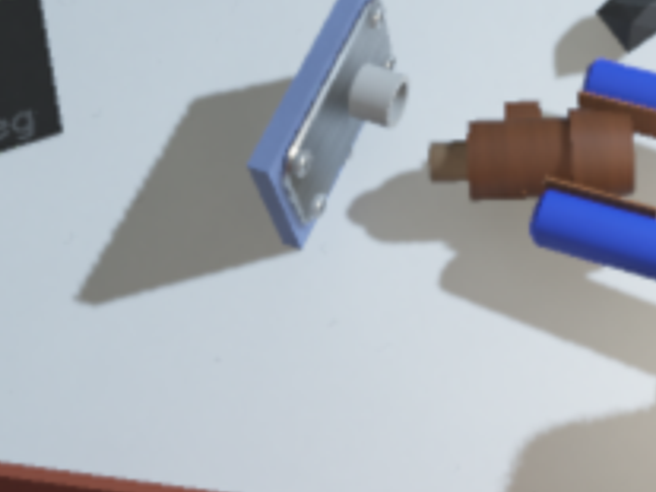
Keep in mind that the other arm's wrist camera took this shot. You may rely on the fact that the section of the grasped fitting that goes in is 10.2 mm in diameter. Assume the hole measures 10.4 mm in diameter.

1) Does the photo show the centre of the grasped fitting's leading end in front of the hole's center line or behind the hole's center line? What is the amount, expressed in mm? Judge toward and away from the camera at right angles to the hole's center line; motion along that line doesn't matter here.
Unclear from this view: probably between 7.0 mm in front and 5.0 mm behind. A closer look or another angle would help.

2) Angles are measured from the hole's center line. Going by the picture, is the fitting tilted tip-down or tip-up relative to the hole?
tip-down

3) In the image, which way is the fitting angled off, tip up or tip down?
Tip down

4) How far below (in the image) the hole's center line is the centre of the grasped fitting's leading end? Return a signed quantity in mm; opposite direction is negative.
11.8

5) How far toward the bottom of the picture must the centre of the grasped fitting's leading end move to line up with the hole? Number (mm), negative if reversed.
-11.8

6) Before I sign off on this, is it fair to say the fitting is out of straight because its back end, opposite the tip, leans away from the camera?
Yes

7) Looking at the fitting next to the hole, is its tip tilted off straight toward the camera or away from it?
Its tip is tilted off toward the camera.

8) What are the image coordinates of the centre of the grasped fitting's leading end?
[430, 162]

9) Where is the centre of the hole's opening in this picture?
[398, 102]

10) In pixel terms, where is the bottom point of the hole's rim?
[392, 122]

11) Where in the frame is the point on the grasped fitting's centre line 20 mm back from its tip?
[511, 158]

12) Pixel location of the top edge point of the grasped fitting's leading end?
[429, 142]

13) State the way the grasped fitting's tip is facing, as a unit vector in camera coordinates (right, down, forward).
[-1.00, 0.04, 0.04]

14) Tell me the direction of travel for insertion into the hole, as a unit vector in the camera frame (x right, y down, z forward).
[-0.93, -0.26, 0.24]

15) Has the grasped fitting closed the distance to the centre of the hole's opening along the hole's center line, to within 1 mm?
no

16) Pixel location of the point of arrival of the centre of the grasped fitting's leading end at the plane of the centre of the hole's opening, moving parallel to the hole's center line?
[384, 147]

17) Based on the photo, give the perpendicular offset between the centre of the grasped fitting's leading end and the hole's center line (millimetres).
11.9
